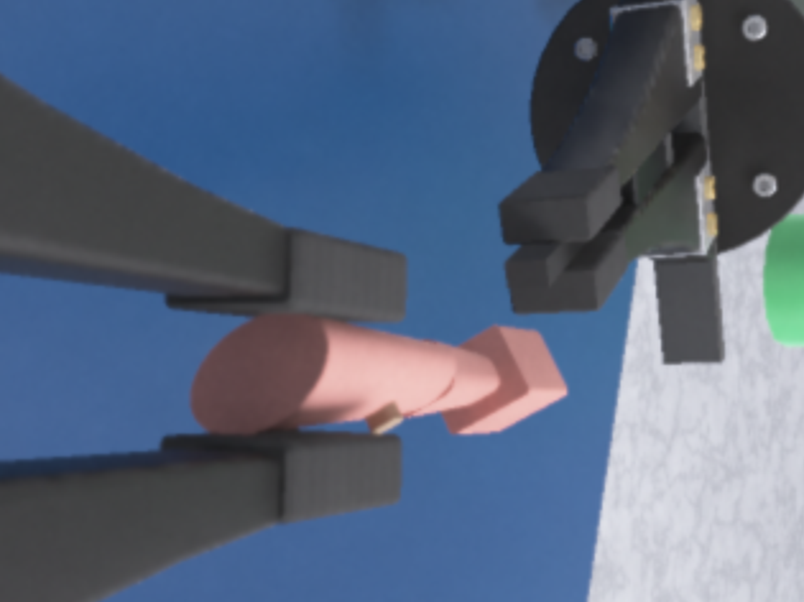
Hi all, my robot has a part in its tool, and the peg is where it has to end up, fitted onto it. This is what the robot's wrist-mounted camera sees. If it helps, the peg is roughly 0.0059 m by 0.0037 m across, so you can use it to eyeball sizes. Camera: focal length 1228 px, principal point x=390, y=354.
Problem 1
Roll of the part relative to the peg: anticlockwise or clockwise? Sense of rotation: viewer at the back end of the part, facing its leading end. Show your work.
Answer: Across its leading end, its midline runs from x=501, y=350 to x=532, y=413
Matched to the peg, that would run from x=516, y=346 to x=516, y=417
So it's rolled about 27° anticlockwise
Answer: Anticlockwise
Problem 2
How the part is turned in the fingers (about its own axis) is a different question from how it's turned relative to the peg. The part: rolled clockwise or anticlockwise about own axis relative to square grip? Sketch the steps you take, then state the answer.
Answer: Across its leading end, its midline runs from x=501, y=350 to x=532, y=413
Square in the fingers, that would run from x=517, y=346 to x=515, y=416
So it's rolled about 29° anticlockwise
Answer: Anticlockwise
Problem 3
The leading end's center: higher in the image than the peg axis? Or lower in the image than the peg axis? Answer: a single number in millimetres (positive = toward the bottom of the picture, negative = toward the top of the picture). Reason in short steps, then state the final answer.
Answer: Leading end at x=516, y=381, peg at x=526, y=274
Gap along the axis ≈ 6.5 mm
Pushed straight on, it lands at x=529, y=364
Its miss has a component of 89.2 px toward the bottom of the picture
Scale that way ≈ 6.92 px/mm
Offset = 89.2 / 6.92 = 12.9 mm
Answer: 12.9
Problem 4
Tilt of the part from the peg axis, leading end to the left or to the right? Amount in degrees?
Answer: Right, 7 degrees
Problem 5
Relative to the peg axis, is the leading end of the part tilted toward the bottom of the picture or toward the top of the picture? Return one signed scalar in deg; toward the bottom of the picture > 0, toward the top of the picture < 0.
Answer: 21
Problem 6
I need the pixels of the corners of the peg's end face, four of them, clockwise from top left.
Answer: x=503, y=262, x=546, y=260, x=549, y=286, x=507, y=288
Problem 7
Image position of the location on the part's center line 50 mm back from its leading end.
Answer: x=336, y=376
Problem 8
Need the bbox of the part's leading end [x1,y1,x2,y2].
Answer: [465, 329, 569, 432]
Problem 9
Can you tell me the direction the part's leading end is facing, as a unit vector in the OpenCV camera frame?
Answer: [0.44, 0.03, 0.90]
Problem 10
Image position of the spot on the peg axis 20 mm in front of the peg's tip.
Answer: x=483, y=321
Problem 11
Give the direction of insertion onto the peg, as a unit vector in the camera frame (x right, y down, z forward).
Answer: [0.35, -0.34, 0.87]
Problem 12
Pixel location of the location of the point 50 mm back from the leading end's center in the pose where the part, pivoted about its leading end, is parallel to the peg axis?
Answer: x=381, y=564
